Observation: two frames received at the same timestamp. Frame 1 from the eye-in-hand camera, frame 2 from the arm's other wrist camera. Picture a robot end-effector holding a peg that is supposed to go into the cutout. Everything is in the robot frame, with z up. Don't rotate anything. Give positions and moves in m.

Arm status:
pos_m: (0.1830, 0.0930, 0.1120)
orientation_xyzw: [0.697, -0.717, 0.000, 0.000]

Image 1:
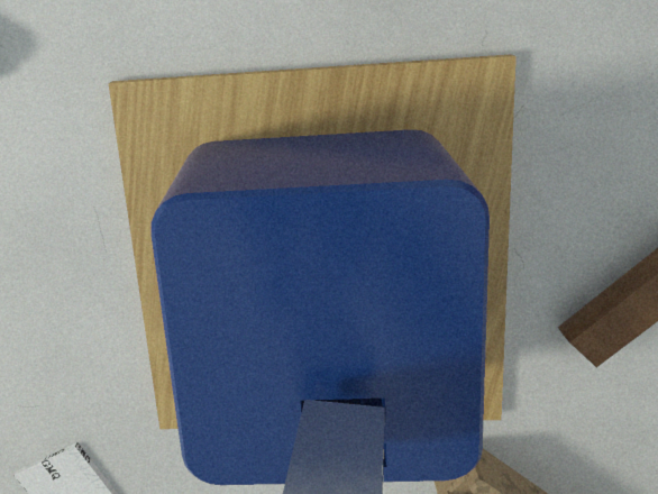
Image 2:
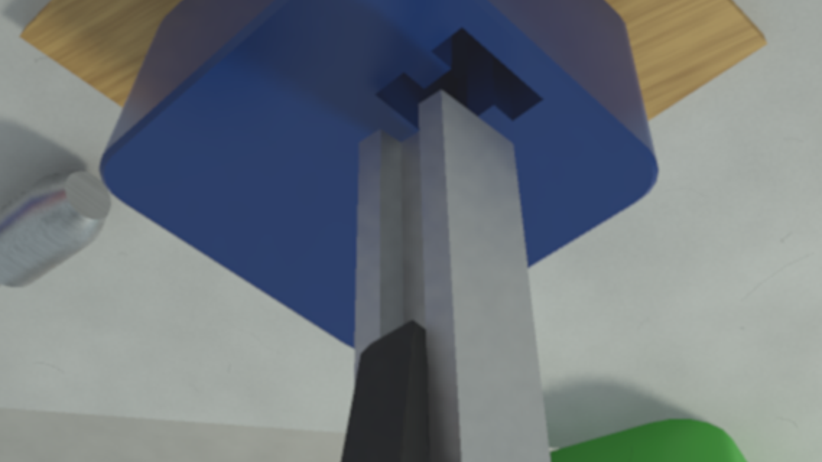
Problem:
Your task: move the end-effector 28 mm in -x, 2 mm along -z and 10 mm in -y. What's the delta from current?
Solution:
(-0.0280, -0.0100, -0.0020)
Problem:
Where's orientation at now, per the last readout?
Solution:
[0.697, -0.717, 0.000, 0.000]
